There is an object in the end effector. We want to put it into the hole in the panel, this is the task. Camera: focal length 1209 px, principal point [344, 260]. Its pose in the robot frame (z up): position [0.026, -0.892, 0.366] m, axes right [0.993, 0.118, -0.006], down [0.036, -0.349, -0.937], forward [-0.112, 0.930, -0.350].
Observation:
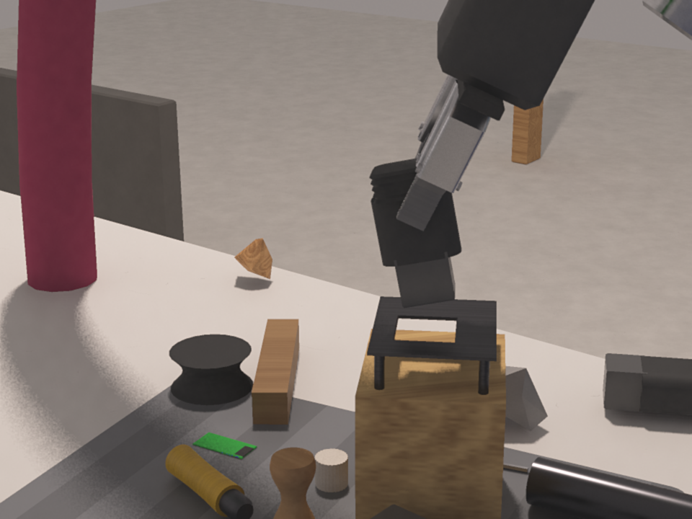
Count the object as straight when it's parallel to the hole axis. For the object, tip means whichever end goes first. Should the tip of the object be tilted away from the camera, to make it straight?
Yes
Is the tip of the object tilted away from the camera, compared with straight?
No
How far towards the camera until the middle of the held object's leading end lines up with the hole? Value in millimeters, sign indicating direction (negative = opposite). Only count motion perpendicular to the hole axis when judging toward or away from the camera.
-0.8
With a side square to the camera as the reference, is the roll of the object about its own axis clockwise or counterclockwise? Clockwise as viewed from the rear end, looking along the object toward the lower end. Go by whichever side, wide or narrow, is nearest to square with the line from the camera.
clockwise
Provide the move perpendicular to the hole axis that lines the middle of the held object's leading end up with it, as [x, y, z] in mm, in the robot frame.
[-1.6, 0.7, 0.0]
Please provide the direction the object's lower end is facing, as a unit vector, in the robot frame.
[0.20, -0.11, -0.97]
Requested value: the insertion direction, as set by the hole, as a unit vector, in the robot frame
[0.00, 0.00, -1.00]
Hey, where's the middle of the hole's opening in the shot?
[425, 328]
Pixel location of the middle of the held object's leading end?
[429, 297]
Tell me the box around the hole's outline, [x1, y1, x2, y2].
[394, 315, 456, 341]
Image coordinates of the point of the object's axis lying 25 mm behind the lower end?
[420, 247]
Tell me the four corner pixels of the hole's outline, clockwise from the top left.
[398, 315], [456, 318], [454, 341], [394, 339]
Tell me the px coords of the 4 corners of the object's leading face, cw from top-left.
[406, 294], [454, 287], [454, 300], [404, 308]
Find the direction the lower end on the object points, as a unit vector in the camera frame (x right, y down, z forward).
[0.19, 0.96, 0.21]
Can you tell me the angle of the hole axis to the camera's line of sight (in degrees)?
66
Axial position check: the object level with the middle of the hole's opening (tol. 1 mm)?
no
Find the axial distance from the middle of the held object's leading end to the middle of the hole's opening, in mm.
16.8
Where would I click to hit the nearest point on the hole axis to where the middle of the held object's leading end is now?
[426, 296]
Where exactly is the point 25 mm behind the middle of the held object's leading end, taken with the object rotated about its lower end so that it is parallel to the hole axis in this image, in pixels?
[430, 248]
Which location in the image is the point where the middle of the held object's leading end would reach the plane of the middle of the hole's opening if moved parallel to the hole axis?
[429, 329]
